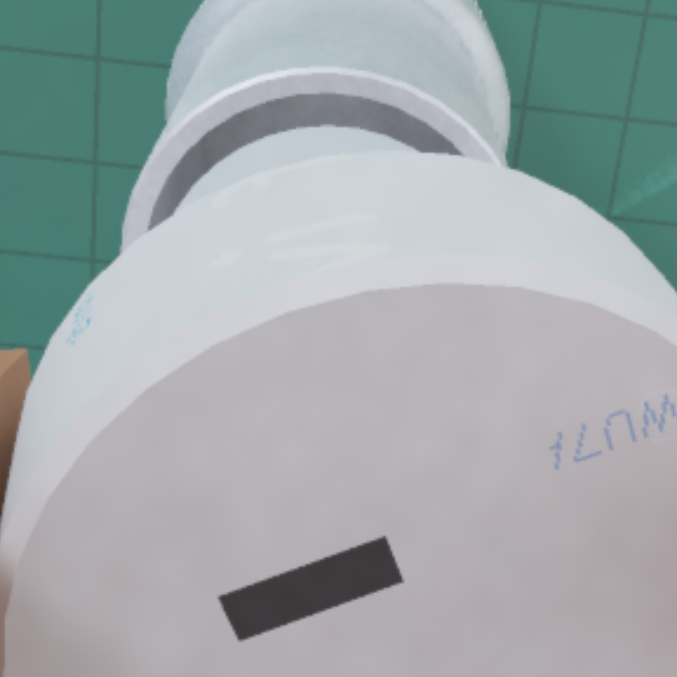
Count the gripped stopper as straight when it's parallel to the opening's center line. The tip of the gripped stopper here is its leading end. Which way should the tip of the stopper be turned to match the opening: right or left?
Right

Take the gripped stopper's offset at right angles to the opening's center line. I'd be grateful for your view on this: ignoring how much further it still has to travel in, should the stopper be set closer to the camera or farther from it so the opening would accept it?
farther

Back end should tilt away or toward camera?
toward
